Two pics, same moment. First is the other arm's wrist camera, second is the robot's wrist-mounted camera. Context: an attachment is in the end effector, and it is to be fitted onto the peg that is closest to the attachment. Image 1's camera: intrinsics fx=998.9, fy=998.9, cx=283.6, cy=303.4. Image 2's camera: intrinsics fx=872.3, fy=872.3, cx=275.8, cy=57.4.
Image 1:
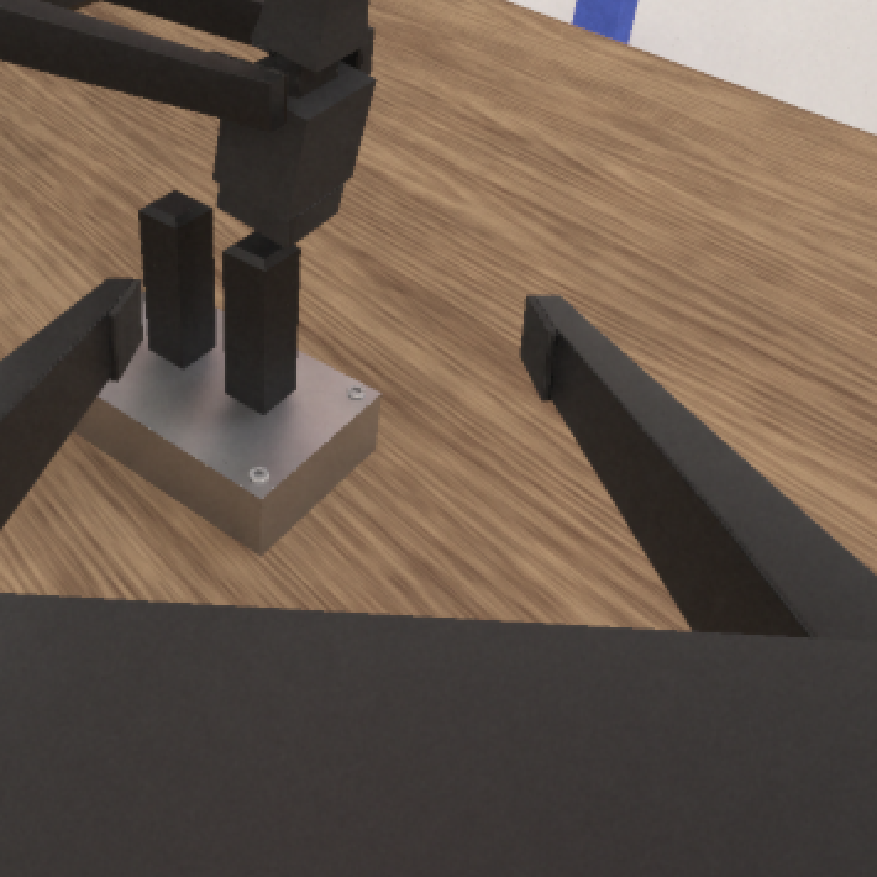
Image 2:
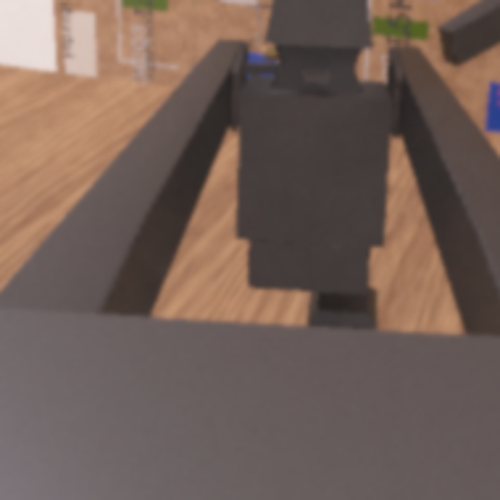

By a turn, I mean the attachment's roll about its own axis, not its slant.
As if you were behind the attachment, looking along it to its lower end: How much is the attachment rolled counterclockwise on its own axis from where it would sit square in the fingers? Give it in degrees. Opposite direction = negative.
0
